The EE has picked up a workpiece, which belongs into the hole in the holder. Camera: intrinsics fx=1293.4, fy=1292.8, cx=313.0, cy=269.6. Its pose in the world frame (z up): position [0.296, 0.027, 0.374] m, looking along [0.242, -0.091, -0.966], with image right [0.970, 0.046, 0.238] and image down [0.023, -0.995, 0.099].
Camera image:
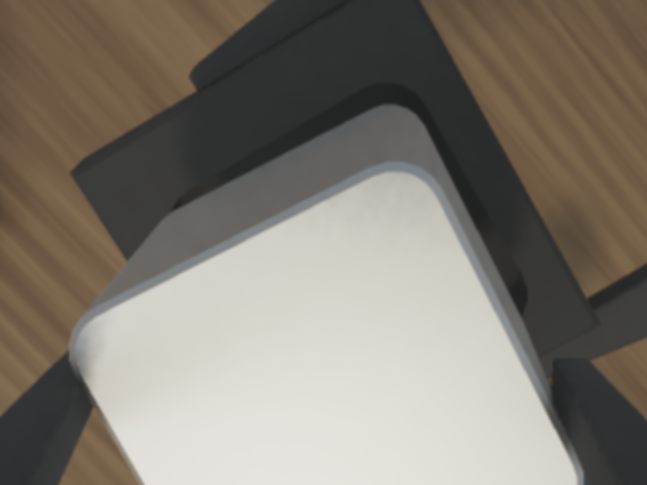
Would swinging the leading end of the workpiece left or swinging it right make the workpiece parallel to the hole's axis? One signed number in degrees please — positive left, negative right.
1
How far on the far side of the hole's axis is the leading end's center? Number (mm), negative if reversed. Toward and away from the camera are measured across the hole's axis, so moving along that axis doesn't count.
-2
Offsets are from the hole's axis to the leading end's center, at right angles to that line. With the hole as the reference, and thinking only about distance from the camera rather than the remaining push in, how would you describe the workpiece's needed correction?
Further from the camera
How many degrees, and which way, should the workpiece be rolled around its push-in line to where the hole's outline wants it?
3° counterclockwise.
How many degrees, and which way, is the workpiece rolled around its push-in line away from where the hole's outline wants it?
3° clockwise.
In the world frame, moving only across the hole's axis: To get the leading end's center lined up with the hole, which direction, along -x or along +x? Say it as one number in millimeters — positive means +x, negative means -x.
1
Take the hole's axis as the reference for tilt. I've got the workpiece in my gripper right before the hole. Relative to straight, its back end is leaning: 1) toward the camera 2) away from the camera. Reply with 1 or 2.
1
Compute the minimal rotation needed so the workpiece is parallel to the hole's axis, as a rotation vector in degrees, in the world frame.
[2, 1, 1]
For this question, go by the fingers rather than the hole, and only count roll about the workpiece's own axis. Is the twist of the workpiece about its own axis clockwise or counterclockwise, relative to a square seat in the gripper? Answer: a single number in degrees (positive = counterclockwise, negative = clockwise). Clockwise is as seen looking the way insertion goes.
28
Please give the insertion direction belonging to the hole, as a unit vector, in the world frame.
[0.25, 0.18, -0.95]
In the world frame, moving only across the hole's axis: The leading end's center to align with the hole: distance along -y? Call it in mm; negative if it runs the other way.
2
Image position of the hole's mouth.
(348,262)
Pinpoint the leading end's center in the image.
(340,290)
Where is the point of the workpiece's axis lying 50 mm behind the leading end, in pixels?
(329,388)
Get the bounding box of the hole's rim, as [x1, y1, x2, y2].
[150, 65, 543, 443]
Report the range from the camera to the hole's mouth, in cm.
23.3 cm
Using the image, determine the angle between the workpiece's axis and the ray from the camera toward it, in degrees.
14°
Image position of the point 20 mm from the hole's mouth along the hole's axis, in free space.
(348,294)
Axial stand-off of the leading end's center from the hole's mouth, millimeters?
24 mm
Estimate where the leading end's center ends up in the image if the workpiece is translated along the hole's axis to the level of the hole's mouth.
(341,251)
